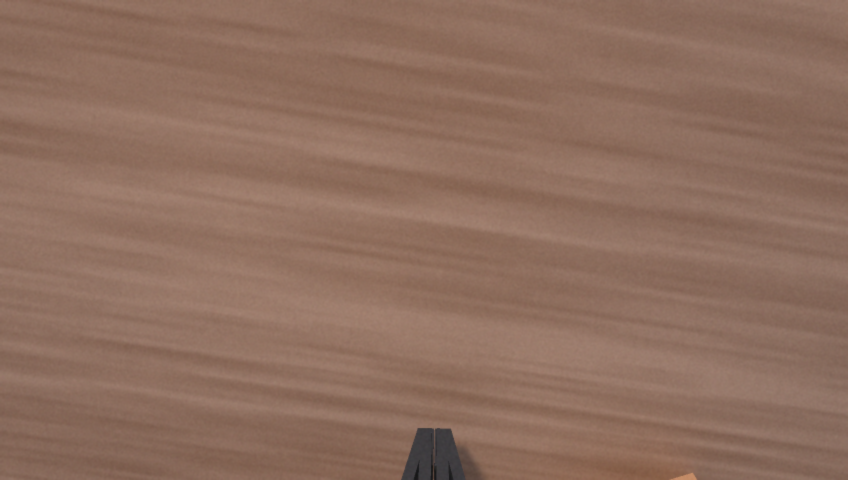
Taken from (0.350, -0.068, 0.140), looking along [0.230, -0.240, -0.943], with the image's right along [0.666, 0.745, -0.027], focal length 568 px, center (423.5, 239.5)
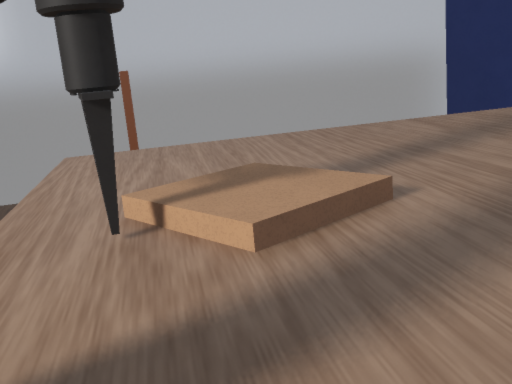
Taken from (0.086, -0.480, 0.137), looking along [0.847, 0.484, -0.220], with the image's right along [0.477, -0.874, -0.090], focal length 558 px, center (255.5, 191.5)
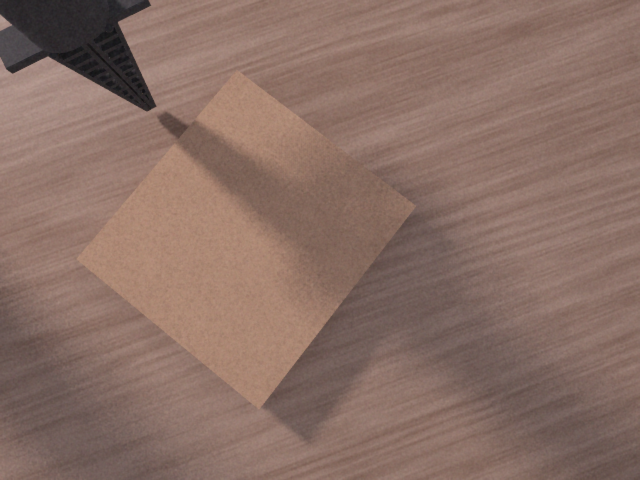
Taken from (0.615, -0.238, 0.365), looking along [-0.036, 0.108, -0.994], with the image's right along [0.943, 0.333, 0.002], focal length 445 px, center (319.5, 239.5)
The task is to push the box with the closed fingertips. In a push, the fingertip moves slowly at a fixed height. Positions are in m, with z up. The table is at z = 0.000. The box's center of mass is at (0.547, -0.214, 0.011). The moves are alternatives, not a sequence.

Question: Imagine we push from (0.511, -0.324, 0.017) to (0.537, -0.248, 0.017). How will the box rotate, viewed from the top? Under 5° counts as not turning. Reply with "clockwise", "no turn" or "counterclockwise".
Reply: no turn

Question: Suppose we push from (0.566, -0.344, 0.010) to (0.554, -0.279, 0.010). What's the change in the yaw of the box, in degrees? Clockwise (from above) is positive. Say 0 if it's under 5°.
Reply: 0

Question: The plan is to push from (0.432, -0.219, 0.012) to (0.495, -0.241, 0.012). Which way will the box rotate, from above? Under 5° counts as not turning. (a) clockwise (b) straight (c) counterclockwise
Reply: c
